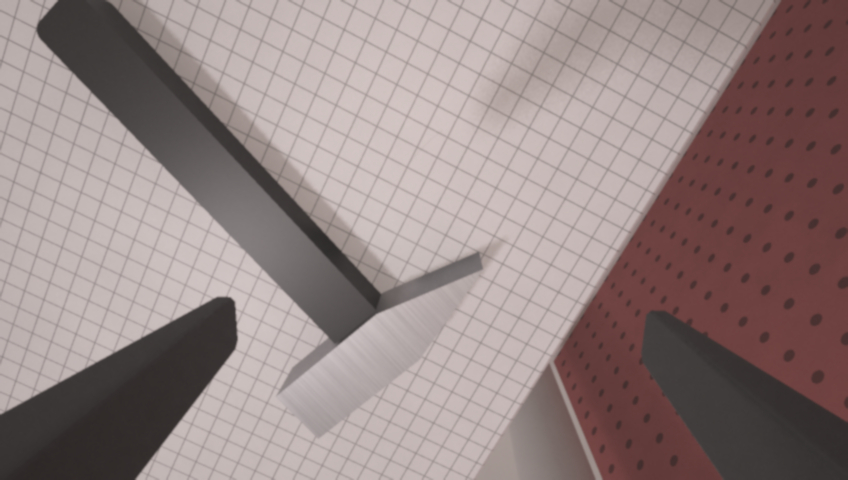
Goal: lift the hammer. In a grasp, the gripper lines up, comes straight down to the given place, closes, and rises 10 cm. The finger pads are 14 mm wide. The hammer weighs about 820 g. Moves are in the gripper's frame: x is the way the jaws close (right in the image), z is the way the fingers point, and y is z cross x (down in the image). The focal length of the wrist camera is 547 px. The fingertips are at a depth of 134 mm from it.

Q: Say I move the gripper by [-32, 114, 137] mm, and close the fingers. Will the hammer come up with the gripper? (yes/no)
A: no

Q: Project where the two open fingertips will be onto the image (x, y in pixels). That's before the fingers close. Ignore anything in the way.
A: [284, 415] and [468, 422]
